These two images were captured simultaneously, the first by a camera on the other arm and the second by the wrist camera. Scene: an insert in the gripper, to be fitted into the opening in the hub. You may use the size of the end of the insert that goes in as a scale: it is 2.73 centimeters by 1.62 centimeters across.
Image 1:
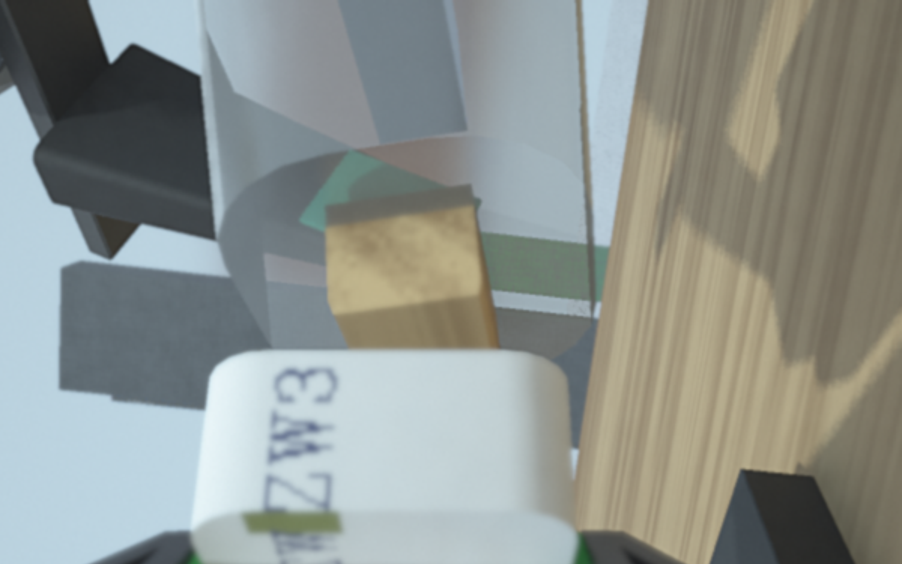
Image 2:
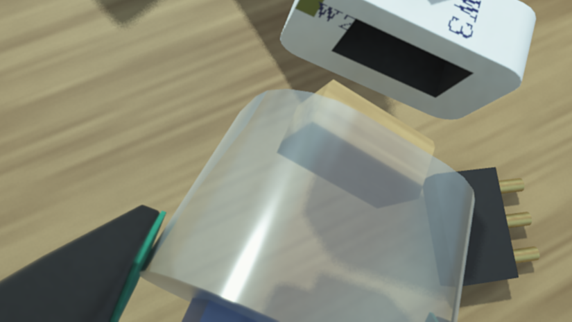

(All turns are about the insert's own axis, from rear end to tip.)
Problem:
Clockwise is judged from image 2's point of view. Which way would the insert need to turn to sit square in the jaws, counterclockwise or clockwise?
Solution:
counterclockwise
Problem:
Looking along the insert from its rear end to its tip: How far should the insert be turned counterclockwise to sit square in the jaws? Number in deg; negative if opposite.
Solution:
8
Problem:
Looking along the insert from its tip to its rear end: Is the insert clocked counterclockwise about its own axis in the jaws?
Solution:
yes
